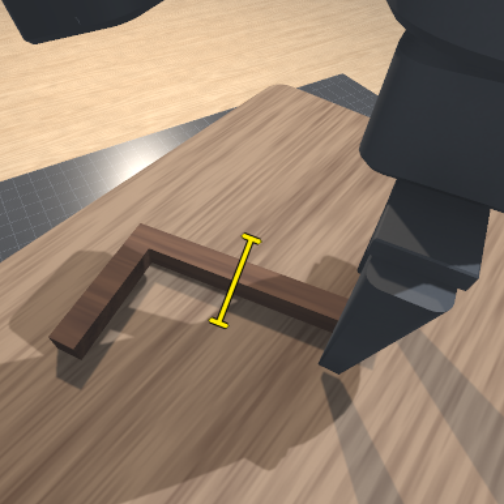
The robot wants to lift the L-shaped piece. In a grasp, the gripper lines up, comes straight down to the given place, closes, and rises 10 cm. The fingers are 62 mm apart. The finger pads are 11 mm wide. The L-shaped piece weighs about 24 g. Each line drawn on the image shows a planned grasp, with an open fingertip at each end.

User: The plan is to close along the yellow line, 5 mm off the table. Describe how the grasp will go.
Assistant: It's held firmly, and lifts cleanly.
